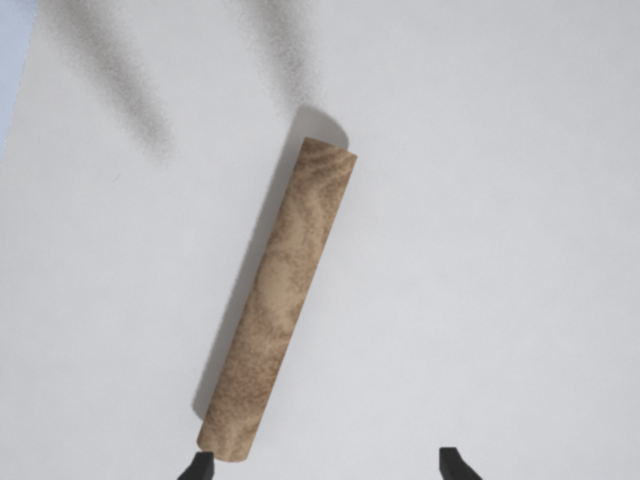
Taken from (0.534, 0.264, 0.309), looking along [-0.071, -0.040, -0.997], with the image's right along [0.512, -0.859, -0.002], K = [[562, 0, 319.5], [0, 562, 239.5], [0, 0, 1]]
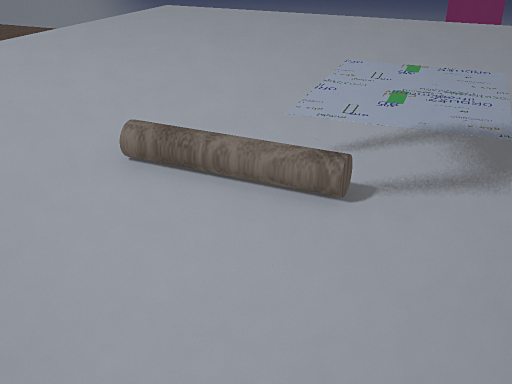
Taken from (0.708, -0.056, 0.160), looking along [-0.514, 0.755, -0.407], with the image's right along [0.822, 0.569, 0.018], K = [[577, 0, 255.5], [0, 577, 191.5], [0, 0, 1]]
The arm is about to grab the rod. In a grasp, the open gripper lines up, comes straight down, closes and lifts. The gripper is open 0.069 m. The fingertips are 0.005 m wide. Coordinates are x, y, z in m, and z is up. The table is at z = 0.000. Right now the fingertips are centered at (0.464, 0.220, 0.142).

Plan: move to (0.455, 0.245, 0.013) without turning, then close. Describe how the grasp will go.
It's held firmly, and lifts cleanly.

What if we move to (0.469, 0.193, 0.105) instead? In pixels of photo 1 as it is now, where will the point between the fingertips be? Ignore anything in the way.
(393, 439)

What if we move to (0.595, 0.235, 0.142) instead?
(513, 64)

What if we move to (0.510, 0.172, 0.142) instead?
(538, 414)

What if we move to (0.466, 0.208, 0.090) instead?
(353, 410)
